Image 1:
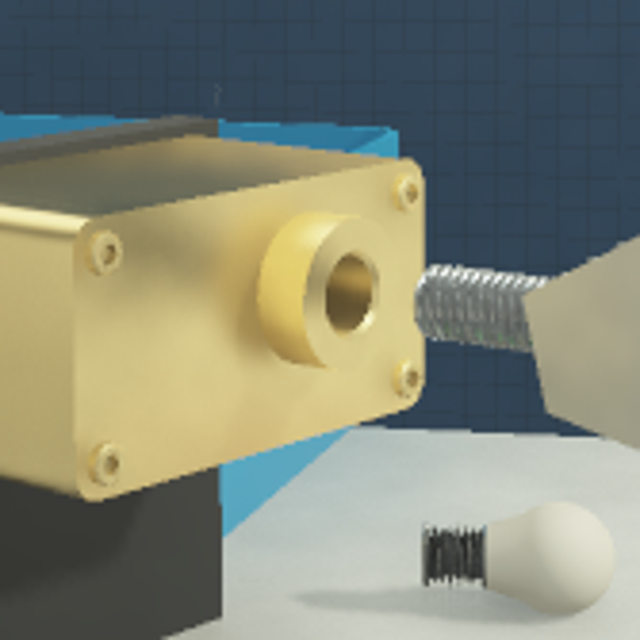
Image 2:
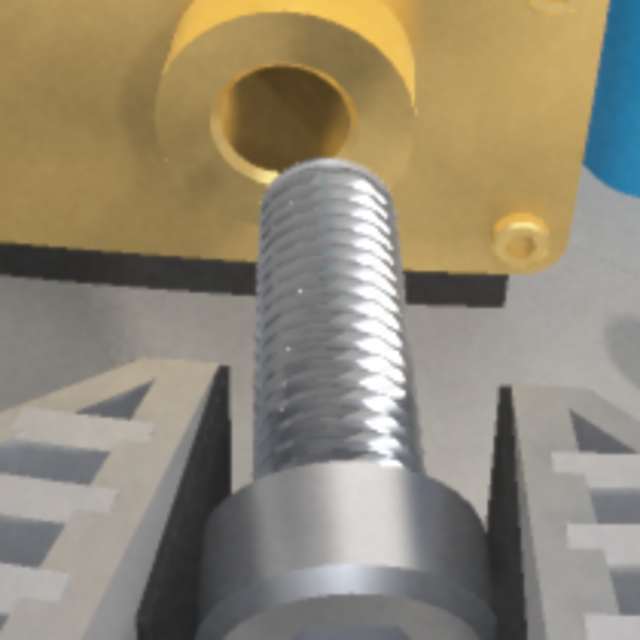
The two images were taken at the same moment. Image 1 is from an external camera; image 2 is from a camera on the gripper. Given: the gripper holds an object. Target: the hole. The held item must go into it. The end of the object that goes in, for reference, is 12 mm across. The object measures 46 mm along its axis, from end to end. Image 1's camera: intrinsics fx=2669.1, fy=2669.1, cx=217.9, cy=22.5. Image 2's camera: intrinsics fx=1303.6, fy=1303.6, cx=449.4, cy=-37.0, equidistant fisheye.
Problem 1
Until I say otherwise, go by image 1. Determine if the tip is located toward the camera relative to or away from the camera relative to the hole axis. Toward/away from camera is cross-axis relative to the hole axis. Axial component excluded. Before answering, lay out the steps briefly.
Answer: Image 1: tip at (431, 301), hole at (352, 294)
Image 2: tip at (327, 209), hole at (284, 126)
Let g be the gap along the axis, d the offset away from image 1's camera, and s the offset downward in image 1
s ≈ -1.0 mm
In image 1 it looks 12.4 mm out along the axis: 0.79 g + 0.61 d = 12.4
In image 2 it looks 4.5 mm across the axis (right is positive): 0.99 d - 0.16 s = 4.5
Solving: g = 12.3 mm, d = 4.4 mm
=> Away

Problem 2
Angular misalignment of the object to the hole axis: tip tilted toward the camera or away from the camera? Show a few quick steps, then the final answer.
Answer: Tip at (431, 301)
10 mm back along its center line: (485, 308)
If it were straight, that would be at (483, 309)
The difference has a component of 2.2 px away from the camera
At about 3.73 px/mm, that's 2.2 / 3.73 = 0.6 mm
Its tail end leans asin(0.6 / 10) = 3° that way, so its tip points toward the camera
=> Toward

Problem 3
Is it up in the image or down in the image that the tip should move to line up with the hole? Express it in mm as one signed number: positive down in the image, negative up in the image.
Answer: 1.0
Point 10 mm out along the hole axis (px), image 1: (402, 302)
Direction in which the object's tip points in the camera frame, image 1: [-0.79, -0.05, 0.61]
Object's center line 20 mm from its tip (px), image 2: (334, 372)
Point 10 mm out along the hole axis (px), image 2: (276, 189)
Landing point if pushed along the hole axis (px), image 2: (332, 130)
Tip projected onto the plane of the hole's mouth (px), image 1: (370, 291)

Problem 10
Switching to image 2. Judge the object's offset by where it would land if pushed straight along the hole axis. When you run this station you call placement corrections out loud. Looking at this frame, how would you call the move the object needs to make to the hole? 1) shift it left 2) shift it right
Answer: 1

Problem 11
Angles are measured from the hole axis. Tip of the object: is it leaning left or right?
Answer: Left.
